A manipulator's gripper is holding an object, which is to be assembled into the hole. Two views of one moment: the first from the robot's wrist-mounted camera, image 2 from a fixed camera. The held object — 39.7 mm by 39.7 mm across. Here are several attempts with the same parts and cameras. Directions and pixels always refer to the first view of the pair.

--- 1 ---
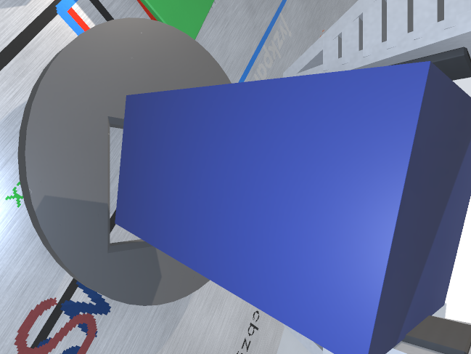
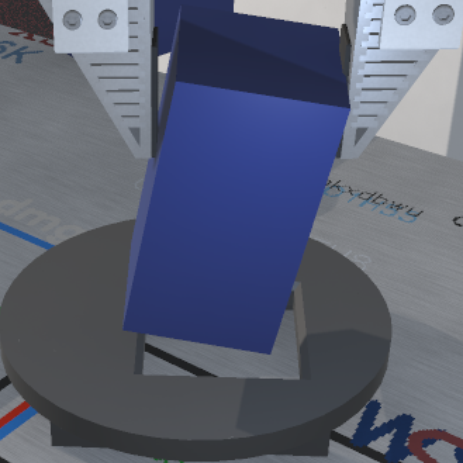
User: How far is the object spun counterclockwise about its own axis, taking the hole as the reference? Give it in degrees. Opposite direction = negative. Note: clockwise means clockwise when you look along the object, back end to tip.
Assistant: 0
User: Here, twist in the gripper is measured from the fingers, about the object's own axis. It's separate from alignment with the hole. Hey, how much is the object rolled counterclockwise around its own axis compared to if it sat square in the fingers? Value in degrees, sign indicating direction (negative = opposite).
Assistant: 0
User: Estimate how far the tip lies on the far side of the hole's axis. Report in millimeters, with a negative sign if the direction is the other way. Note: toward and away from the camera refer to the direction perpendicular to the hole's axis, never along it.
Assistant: -7.0
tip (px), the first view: [172, 164]

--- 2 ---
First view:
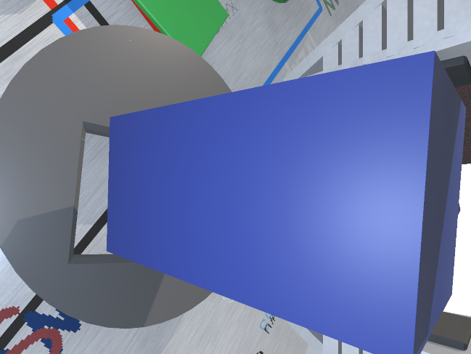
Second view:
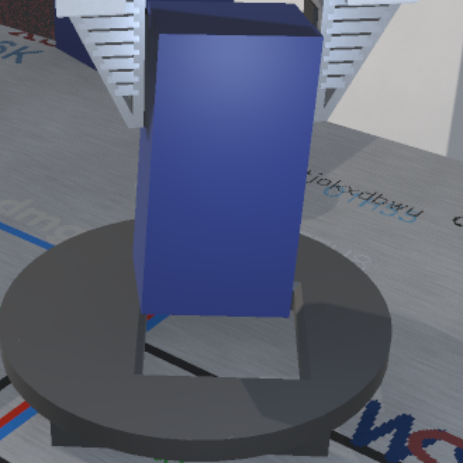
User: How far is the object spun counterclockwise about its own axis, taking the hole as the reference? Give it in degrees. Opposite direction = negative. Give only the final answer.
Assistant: 6
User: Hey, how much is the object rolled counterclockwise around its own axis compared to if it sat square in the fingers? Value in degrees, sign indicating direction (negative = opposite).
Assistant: 0
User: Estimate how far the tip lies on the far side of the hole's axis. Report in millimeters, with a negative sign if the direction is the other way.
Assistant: 0.6
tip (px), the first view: [160, 185]

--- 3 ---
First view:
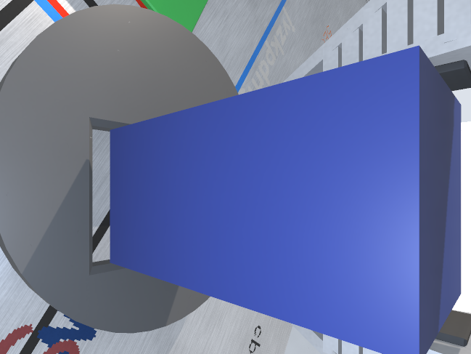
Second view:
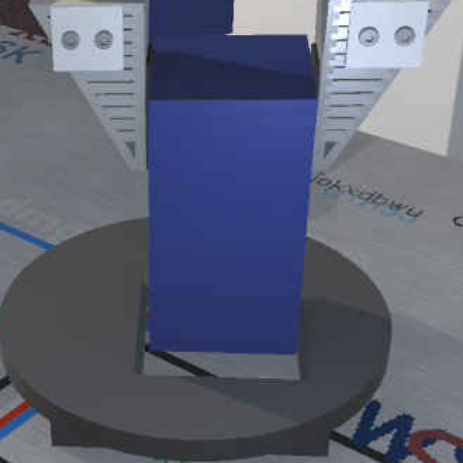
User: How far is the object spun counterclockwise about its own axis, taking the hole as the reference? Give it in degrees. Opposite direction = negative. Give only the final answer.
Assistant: 0
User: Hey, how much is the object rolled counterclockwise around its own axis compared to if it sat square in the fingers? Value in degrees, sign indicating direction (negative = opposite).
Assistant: 0
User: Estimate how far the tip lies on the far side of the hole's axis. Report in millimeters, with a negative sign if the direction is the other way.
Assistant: 0.0
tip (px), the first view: [161, 195]
